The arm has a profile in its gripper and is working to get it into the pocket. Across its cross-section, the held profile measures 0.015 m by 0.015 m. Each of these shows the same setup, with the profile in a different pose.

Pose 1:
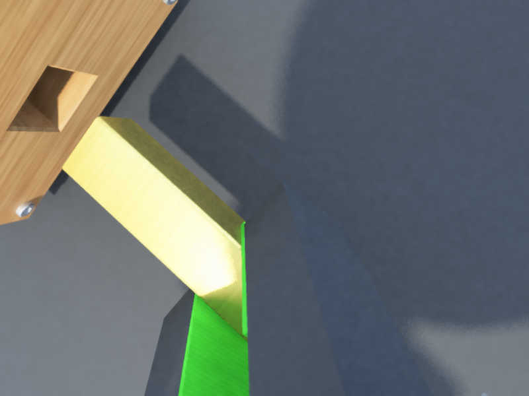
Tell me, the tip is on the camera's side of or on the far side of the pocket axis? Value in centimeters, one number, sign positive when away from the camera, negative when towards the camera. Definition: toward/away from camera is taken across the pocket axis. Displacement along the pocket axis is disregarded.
0.1
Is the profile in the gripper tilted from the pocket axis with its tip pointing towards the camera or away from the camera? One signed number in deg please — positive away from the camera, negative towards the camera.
0
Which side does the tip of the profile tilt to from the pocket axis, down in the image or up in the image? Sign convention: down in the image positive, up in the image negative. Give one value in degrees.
0
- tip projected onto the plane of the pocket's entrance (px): (55, 103)

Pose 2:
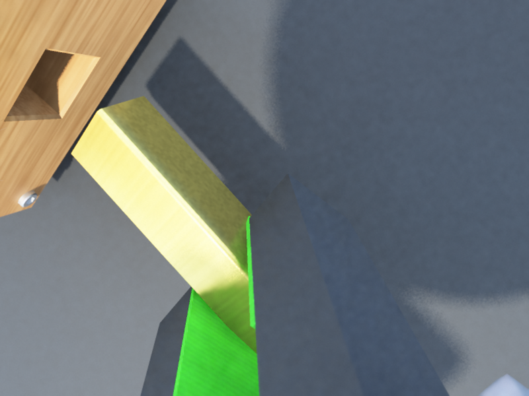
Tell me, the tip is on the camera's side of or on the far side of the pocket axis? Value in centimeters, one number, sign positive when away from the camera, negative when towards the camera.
0.4
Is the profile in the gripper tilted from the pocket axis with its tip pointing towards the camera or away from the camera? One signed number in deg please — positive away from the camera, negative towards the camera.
-3
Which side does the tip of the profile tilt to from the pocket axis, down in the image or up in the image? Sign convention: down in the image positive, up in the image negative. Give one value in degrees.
-6
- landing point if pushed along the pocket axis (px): (67, 88)

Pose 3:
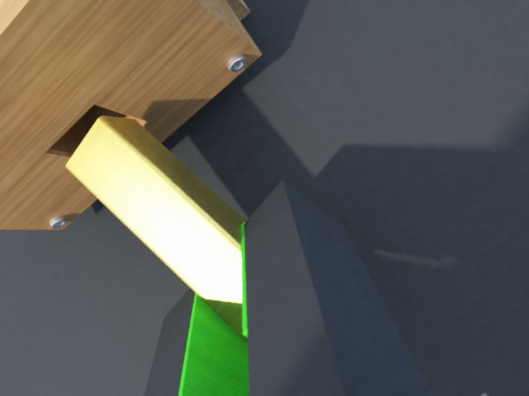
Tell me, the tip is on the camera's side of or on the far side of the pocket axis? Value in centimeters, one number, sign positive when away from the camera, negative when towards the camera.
-0.3
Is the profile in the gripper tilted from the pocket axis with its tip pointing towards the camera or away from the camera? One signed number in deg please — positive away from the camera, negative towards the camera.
-5
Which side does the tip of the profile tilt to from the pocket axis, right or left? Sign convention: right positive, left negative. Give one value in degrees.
-19
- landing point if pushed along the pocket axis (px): (95, 129)

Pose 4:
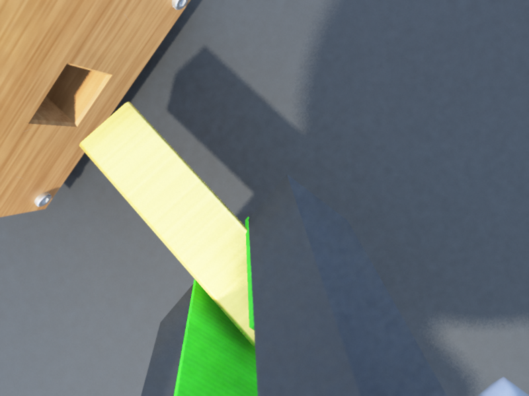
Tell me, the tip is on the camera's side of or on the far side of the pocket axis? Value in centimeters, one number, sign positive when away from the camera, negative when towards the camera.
-0.4
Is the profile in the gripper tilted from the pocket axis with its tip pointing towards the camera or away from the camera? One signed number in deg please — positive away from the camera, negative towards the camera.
3
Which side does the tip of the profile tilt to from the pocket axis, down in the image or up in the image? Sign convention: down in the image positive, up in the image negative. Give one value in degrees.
-5
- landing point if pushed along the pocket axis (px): (68, 88)
